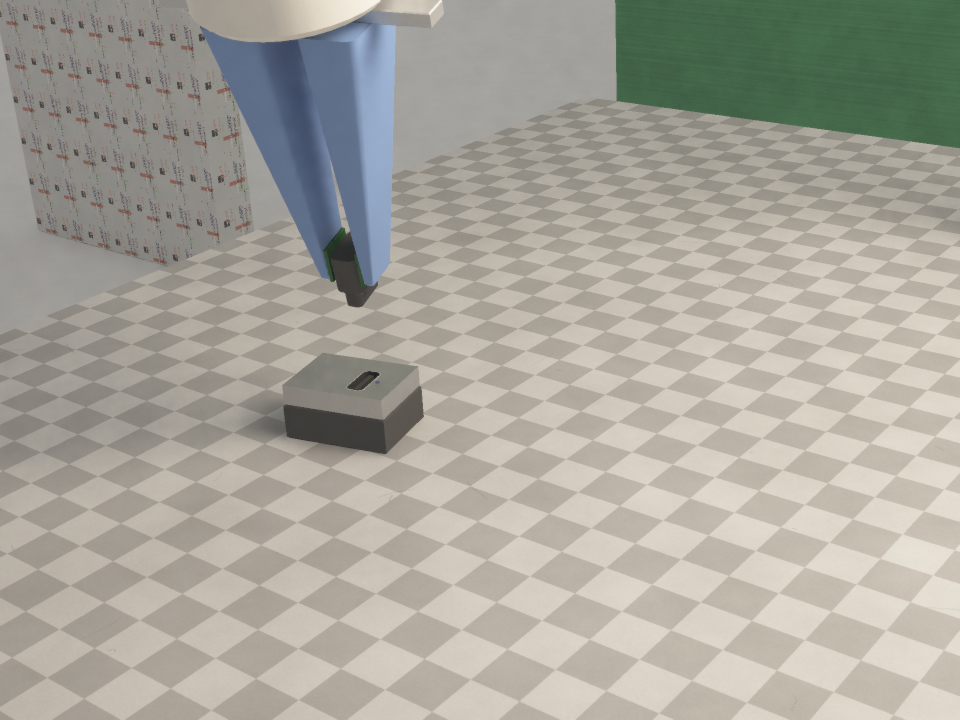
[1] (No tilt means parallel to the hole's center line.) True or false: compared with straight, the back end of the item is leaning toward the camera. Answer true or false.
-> true

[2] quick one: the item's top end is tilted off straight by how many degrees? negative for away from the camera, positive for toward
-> +14.2°

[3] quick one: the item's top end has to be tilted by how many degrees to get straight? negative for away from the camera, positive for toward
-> -14.2°

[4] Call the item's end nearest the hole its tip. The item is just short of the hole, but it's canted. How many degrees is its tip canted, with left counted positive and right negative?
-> -5.8°

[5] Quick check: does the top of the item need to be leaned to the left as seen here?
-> No.

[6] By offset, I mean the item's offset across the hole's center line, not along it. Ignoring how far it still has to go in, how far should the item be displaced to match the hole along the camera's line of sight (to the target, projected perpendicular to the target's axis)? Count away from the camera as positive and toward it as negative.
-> -6.3 mm

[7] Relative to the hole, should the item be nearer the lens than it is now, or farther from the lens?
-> Nearer

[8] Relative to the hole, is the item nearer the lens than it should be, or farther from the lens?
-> Farther

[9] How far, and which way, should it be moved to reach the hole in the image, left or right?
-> 3.3 mm left

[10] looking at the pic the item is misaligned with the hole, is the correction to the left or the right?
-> to the left
